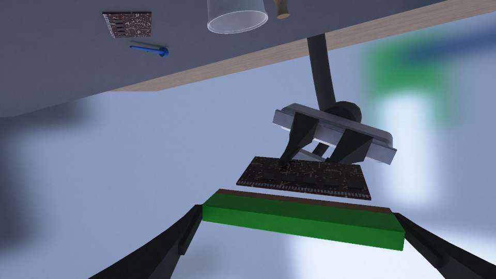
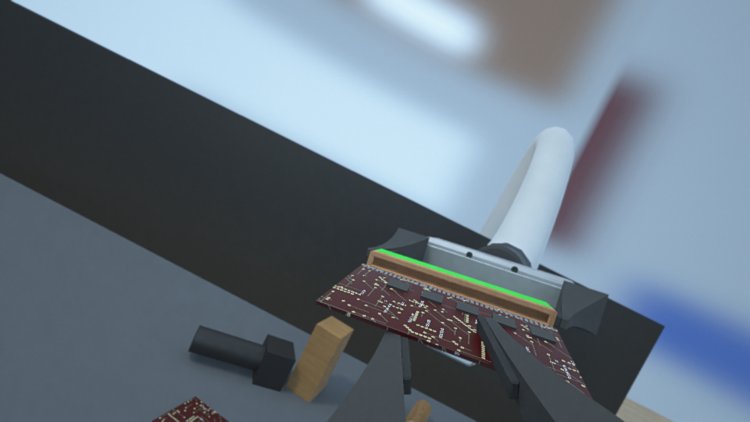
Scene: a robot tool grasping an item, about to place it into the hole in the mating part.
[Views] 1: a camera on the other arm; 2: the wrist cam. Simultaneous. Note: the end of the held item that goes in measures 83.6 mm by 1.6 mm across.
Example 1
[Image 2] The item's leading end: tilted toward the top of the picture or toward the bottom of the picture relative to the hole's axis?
up
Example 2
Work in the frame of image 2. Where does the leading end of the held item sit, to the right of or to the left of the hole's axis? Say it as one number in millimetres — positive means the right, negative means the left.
0
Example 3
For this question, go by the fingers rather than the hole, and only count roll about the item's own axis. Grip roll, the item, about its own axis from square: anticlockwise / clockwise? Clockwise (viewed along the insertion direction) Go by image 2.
clockwise
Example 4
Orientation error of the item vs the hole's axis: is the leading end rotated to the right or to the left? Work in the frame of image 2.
right
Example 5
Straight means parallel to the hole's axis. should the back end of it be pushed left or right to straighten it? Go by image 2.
right
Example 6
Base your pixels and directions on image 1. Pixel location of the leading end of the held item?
[298, 191]
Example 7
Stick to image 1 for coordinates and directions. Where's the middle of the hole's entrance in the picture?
[297, 205]
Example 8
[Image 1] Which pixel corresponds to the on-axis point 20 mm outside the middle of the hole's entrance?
[299, 192]
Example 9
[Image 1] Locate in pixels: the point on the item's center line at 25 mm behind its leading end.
[302, 175]
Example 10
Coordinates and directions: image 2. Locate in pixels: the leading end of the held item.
[453, 295]
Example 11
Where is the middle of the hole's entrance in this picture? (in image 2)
[456, 288]
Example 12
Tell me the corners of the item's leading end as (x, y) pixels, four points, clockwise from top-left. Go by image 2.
[367, 265], [551, 326], [549, 330], [366, 268]
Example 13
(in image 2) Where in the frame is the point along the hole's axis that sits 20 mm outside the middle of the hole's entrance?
[454, 295]
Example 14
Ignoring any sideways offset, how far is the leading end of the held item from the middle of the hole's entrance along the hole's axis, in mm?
22 mm
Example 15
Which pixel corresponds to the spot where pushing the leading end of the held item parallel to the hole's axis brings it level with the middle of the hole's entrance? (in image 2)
[455, 288]
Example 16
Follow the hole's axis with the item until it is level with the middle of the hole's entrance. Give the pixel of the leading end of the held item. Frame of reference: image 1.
[296, 205]
